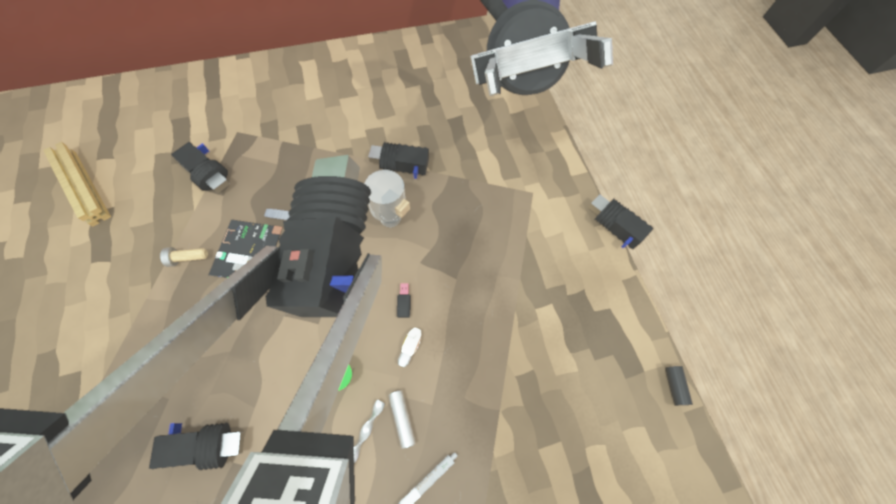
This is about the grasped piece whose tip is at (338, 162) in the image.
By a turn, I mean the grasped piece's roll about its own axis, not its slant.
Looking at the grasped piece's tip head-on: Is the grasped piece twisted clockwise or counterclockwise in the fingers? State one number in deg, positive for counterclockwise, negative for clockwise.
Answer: -20.7
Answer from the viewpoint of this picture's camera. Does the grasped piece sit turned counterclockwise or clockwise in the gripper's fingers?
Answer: counterclockwise
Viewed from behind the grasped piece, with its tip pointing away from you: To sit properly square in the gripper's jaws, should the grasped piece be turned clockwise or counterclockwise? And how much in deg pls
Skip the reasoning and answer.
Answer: clockwise, 20.7°
